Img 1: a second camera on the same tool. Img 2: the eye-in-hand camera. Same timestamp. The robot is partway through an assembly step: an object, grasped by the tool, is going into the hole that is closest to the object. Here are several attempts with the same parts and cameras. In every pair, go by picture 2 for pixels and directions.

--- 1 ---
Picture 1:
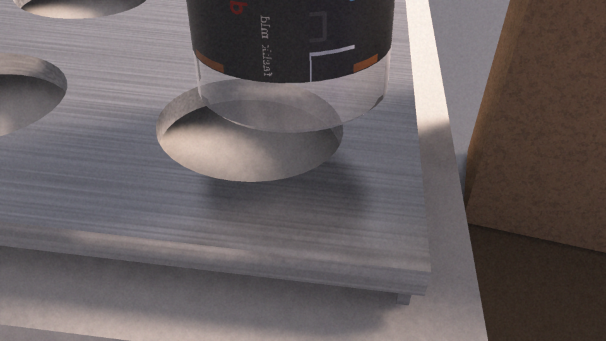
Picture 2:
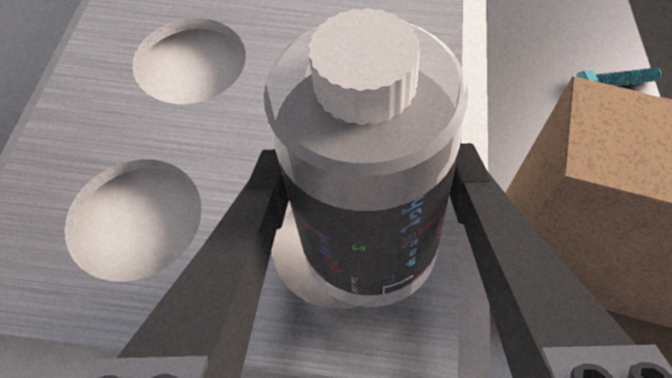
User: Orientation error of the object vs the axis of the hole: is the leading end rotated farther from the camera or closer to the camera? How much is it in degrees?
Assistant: closer, 2 degrees
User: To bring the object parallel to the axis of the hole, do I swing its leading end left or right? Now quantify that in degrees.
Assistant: left, 4 degrees
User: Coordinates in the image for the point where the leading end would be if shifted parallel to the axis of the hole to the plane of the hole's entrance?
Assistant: (367, 258)

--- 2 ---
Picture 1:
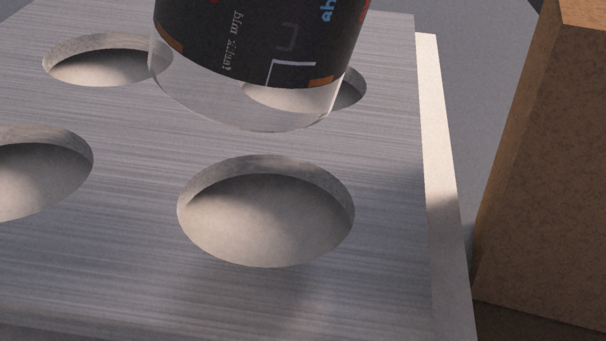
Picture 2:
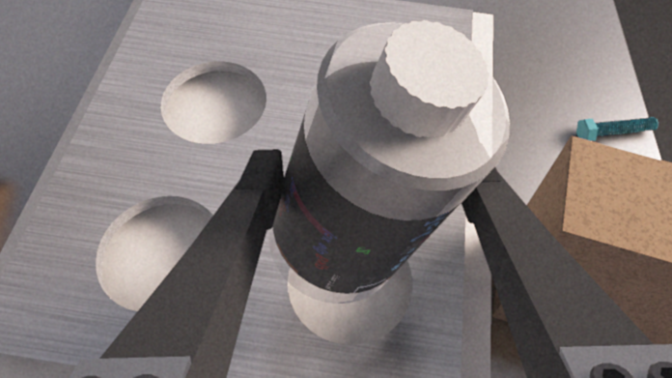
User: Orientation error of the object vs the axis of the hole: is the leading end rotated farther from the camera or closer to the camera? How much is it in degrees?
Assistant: farther, 1 degree
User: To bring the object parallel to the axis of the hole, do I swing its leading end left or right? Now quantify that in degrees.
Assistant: right, 12 degrees
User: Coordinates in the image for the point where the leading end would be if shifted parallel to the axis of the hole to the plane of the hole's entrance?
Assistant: (332, 277)
